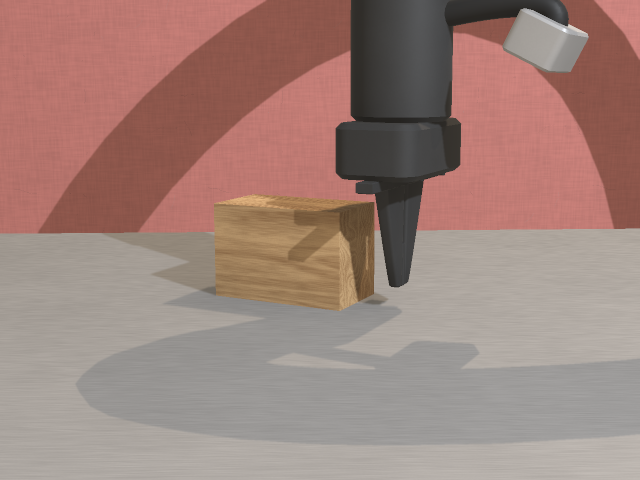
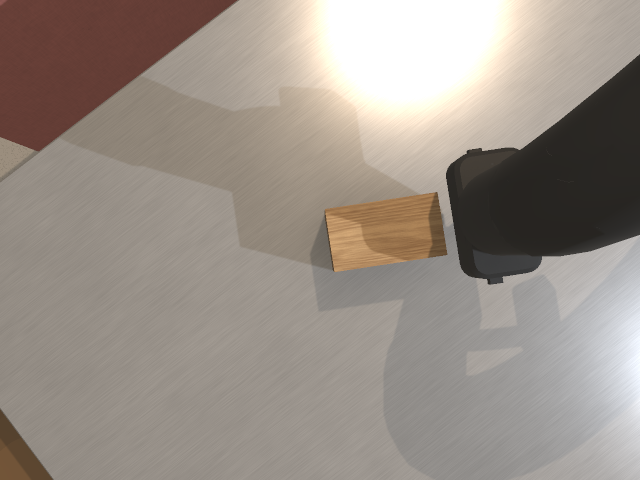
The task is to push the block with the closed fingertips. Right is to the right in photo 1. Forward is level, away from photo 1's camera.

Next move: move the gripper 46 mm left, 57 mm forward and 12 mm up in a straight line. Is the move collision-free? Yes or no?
No
